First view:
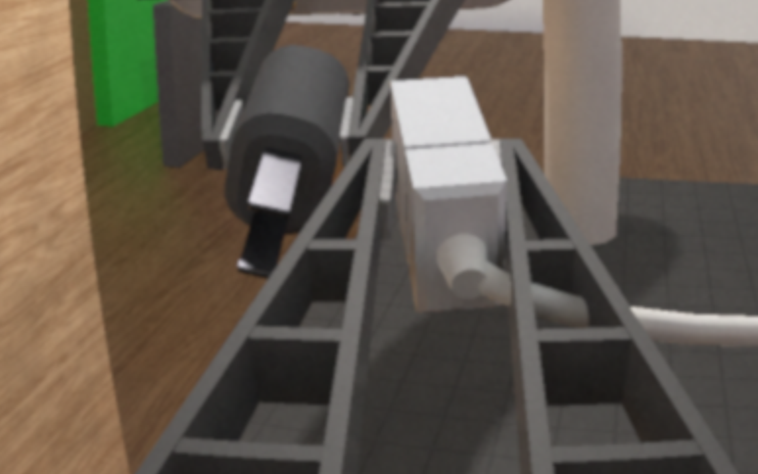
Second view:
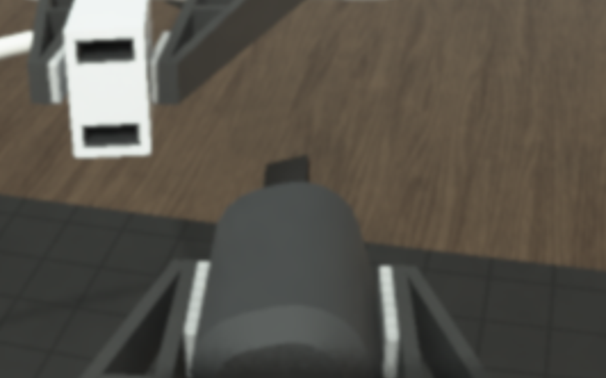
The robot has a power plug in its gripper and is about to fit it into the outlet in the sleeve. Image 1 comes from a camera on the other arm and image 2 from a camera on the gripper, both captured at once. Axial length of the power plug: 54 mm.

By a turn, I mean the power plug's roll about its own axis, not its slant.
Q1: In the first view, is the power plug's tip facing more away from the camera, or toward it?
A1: Toward

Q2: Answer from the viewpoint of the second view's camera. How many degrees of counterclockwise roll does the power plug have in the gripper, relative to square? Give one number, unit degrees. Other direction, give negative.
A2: 16

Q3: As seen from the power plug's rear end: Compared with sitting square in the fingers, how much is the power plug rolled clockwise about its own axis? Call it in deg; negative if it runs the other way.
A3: -16

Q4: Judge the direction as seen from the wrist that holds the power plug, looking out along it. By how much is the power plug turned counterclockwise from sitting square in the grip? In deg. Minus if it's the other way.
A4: 16
